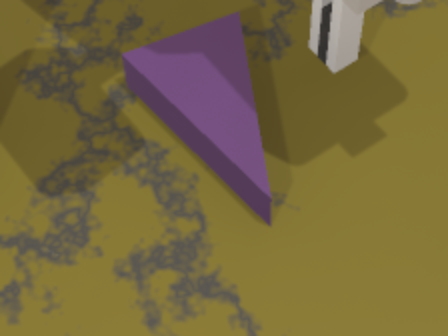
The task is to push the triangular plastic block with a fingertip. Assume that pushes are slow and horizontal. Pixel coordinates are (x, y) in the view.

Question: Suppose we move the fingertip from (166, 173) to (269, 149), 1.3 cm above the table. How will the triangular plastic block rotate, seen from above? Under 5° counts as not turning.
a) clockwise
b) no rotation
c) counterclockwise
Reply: c
